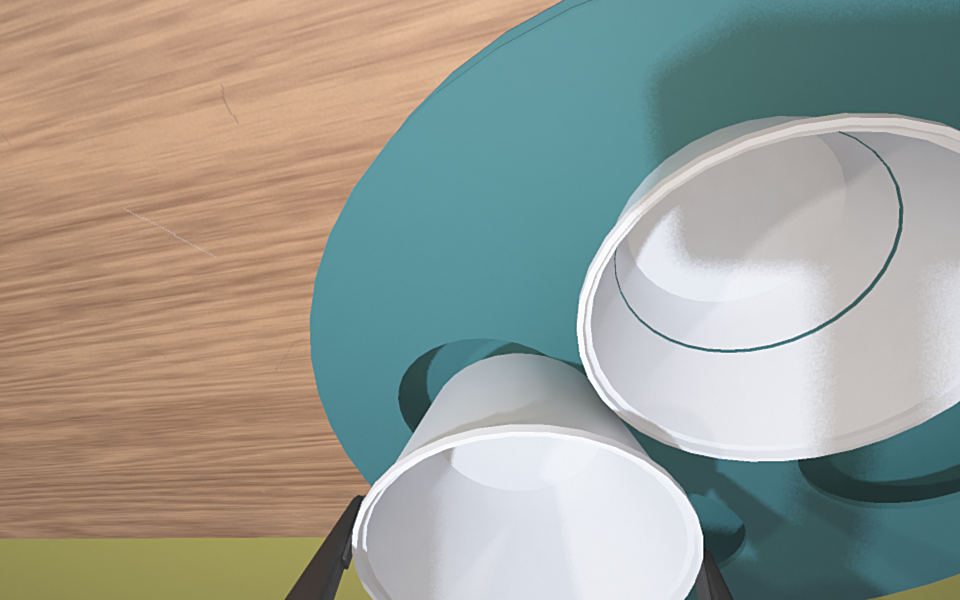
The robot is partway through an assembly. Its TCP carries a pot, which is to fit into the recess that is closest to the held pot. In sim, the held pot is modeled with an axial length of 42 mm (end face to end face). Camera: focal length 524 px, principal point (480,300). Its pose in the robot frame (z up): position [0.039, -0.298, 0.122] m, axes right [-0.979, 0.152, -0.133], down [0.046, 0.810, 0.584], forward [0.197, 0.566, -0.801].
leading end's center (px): (518,427)
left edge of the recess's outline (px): (398,399)
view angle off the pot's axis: 41.8°
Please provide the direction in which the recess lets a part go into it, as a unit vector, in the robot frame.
[0.00, 0.00, -1.00]
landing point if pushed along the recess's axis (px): (519,415)
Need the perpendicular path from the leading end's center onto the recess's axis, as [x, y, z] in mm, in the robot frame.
[8.0, -1.5, 0.0]
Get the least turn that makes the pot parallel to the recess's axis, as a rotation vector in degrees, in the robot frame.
[-7, 7, 0]
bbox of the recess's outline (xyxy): [398, 338, 589, 471]
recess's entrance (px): (491,412)
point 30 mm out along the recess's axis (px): (477,504)
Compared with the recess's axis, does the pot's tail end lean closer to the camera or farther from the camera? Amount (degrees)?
8.3° closer
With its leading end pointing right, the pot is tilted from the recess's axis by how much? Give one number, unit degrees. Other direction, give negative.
-5.1
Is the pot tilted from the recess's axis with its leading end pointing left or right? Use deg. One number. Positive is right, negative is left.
-5.1
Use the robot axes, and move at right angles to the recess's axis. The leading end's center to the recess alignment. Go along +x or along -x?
+x
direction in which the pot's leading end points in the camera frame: [0.03, -0.47, 0.88]
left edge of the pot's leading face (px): (430,420)
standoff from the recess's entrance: 4.4 mm
